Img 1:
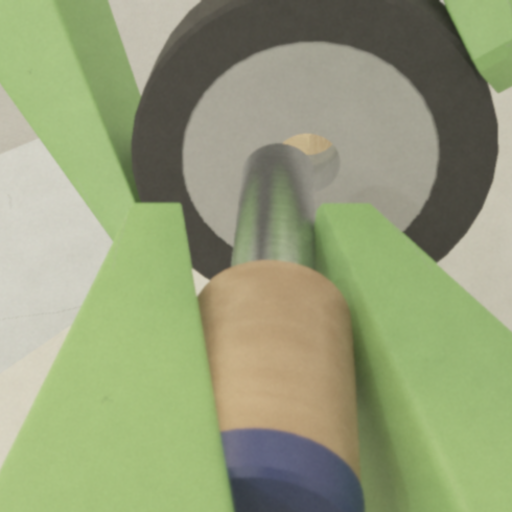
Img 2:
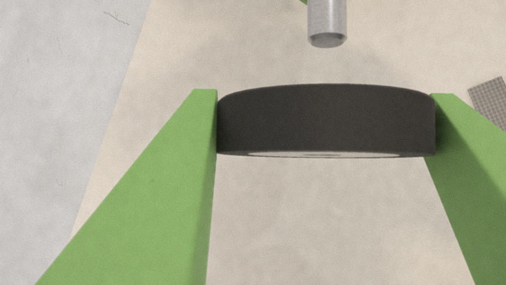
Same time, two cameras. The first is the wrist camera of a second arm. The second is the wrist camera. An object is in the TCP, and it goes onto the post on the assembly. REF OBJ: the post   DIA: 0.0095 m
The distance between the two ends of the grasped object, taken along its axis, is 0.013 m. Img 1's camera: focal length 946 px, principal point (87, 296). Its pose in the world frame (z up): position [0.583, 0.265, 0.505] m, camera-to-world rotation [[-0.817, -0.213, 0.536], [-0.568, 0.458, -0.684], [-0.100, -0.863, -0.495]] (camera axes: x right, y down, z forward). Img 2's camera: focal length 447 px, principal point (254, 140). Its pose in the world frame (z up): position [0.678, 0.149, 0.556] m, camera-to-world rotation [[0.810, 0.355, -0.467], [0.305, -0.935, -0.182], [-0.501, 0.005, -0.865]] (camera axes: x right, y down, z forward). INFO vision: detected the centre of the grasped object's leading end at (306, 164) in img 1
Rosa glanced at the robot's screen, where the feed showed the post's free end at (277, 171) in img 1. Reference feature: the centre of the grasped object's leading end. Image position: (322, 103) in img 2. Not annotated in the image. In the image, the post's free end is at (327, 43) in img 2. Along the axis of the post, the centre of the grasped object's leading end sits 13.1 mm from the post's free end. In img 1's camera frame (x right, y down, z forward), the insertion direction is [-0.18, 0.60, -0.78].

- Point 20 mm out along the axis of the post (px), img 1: (281, 105)
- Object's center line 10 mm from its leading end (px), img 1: (308, 135)
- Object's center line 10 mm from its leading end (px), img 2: (322, 142)
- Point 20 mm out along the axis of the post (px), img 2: (327, 126)
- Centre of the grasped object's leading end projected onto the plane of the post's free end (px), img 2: (322, 52)
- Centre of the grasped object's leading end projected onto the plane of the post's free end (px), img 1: (306, 211)
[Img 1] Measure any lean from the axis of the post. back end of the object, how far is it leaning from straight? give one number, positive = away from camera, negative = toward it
+2°
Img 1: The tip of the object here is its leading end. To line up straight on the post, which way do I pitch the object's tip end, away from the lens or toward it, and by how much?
Away from the lens, 2°
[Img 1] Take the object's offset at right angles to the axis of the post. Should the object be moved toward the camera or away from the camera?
toward the camera
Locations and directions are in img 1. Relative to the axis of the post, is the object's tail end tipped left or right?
Right
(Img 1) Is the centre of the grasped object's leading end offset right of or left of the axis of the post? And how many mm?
3.9 mm right
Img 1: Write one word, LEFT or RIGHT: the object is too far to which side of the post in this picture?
RIGHT
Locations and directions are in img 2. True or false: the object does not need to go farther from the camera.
True
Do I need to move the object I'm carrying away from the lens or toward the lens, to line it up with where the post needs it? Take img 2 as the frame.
I need to move it toward the lens.
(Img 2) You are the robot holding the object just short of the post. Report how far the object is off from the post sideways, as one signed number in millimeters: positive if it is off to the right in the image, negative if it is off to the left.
-1.3 mm
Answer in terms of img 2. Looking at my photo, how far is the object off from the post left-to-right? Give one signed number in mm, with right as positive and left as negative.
-1.3 mm
